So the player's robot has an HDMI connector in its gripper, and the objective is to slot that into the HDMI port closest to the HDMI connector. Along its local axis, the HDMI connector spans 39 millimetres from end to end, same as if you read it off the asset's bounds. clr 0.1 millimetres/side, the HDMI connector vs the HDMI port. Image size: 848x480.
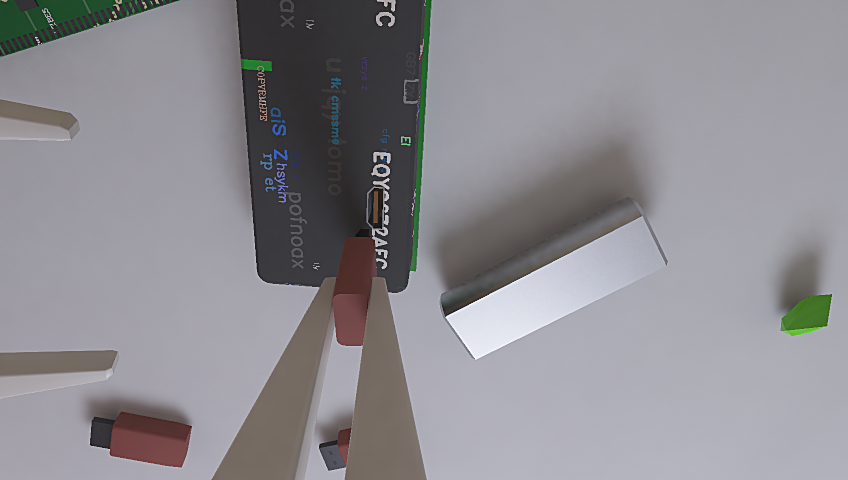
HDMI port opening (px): (375, 208)
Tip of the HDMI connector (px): (363, 246)
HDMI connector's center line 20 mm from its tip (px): (357, 281)
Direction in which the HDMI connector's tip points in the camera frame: [0.00, -0.53, 0.85]
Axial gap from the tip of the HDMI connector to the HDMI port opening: 1.8 mm
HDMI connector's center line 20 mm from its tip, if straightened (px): (354, 277)
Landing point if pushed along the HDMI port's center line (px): (364, 244)
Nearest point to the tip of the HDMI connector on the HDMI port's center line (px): (374, 210)

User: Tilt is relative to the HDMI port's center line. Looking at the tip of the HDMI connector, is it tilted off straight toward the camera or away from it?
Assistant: Toward

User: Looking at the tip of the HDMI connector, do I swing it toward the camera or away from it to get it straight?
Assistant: Away

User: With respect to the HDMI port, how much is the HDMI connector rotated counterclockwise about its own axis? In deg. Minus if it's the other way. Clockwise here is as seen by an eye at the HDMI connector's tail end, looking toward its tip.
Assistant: 3

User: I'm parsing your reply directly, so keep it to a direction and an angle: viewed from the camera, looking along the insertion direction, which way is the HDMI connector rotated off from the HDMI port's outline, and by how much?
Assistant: counterclockwise 3°

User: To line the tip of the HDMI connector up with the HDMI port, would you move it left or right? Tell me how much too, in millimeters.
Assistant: 0.1 mm right

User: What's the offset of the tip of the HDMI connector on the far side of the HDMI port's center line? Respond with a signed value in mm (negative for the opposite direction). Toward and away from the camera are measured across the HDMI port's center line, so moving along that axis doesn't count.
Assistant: 13.8

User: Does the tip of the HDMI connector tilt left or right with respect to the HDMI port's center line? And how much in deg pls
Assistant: 4 degrees left

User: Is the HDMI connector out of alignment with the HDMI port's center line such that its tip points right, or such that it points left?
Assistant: Left
